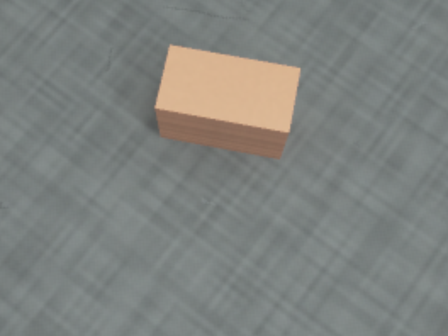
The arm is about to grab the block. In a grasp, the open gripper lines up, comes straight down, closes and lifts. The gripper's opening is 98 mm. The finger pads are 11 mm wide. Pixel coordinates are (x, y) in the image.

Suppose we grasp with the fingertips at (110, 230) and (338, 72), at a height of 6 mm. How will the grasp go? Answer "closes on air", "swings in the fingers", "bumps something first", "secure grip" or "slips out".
secure grip
